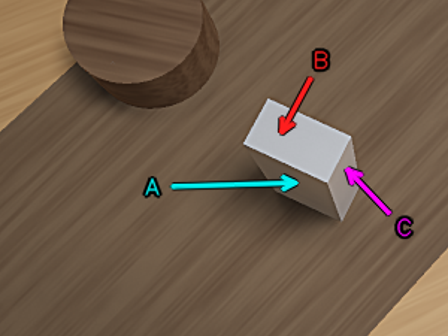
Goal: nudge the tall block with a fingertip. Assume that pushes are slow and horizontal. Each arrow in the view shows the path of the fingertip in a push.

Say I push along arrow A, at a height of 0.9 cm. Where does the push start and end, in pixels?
From [173, 186] to [295, 182]

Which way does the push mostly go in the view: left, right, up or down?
right

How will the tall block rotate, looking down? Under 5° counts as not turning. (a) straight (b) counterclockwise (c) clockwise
a
